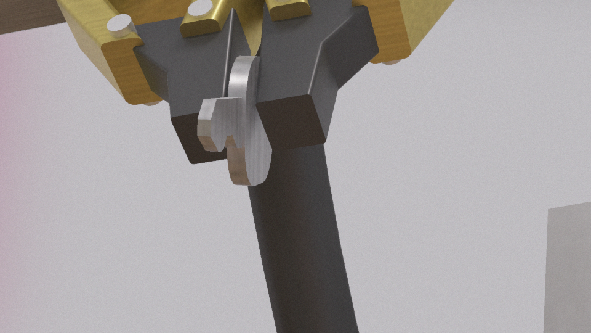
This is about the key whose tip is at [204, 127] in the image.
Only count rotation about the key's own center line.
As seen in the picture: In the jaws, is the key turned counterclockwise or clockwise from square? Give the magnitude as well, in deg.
clockwise, 11.0°
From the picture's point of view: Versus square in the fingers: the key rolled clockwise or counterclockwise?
clockwise
